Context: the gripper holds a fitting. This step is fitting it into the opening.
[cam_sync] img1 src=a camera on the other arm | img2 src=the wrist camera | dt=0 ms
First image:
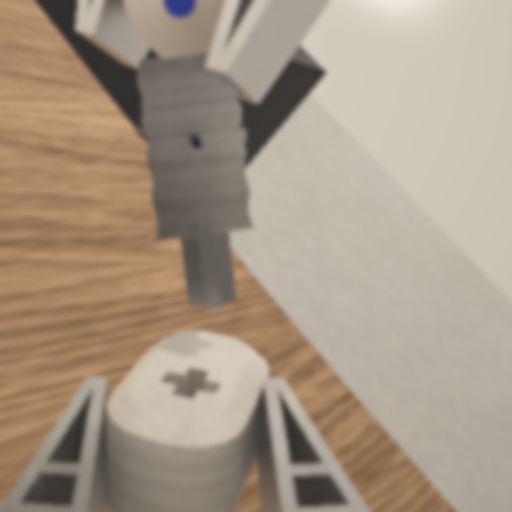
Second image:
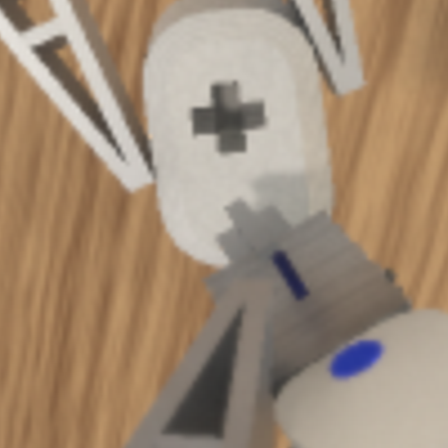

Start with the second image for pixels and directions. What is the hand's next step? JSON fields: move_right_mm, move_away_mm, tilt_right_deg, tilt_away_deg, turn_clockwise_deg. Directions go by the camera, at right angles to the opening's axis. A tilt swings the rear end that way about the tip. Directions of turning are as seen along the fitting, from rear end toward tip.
{"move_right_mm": -1.0, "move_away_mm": -8.5, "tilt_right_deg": -12, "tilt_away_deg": -1, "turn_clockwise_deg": 22}
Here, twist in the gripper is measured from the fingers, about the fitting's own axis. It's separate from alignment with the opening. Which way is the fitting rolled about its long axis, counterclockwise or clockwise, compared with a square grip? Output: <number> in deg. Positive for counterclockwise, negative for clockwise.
+29
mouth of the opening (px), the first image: (191, 382)
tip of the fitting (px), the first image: (212, 301)
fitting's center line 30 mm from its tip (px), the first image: (185, 61)
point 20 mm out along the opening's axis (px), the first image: (204, 227)
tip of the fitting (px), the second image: (247, 228)
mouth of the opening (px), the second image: (228, 118)
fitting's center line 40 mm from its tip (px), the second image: (396, 417)
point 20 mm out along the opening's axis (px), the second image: (232, 179)
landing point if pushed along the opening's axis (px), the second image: (245, 204)
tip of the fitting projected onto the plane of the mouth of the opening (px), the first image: (207, 349)
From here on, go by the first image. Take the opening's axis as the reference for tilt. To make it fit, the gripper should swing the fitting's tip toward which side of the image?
Left
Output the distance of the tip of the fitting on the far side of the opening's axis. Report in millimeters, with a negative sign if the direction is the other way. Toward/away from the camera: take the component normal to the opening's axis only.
+8.4
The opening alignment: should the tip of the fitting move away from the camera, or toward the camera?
toward
